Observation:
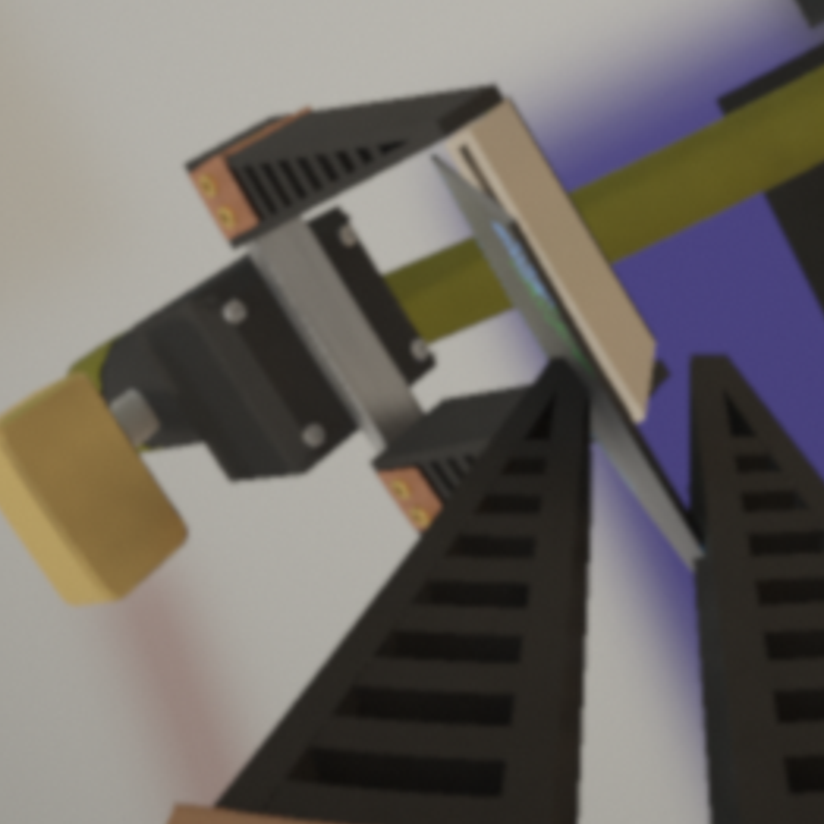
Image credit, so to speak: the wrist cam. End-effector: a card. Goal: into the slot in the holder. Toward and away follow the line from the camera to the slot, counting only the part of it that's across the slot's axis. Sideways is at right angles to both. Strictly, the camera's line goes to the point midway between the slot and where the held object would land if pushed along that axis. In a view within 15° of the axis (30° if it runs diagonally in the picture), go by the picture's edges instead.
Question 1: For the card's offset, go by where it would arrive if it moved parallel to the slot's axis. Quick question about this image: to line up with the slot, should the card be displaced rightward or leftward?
It should be displaced rightward.
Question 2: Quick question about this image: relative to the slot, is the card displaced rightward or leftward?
It's displaced leftward.
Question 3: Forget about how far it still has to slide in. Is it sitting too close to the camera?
Yes
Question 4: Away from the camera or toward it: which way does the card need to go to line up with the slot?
away
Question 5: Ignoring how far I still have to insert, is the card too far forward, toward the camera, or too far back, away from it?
It's too far forward.
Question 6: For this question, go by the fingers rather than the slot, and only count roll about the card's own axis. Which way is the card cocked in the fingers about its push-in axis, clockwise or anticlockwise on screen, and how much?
anticlockwise, 28°
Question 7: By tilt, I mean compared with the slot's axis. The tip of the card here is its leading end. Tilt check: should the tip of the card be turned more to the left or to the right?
right
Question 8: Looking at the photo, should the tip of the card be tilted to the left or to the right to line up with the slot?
To the right.
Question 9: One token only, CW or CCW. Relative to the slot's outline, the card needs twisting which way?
CCW
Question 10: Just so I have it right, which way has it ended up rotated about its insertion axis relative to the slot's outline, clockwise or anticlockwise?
Clockwise
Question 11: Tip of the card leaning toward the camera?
No
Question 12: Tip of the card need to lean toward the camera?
Yes
